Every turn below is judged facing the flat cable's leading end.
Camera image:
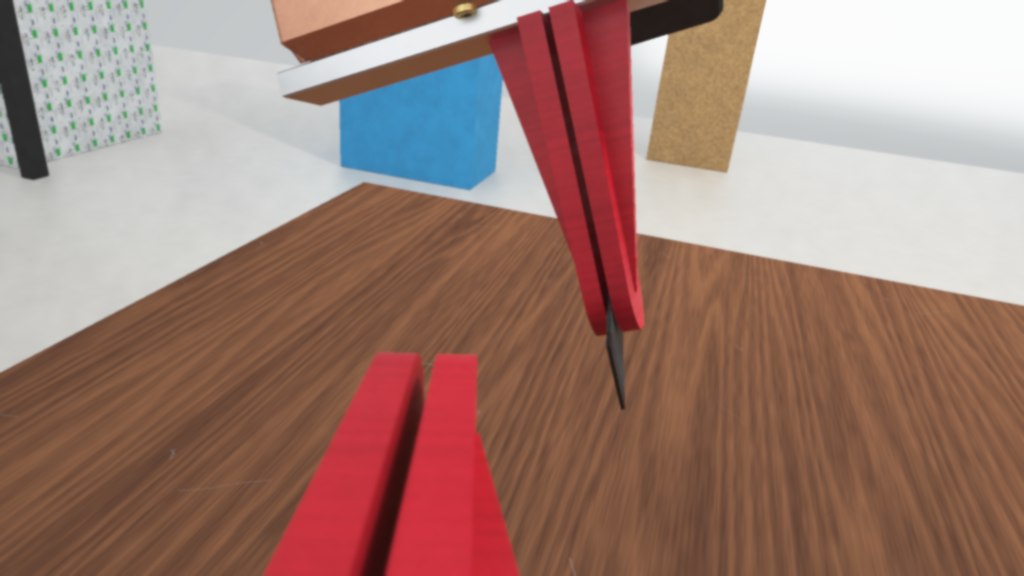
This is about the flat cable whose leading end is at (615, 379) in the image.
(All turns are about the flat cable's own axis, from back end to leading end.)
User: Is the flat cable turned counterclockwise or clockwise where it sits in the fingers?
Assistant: clockwise
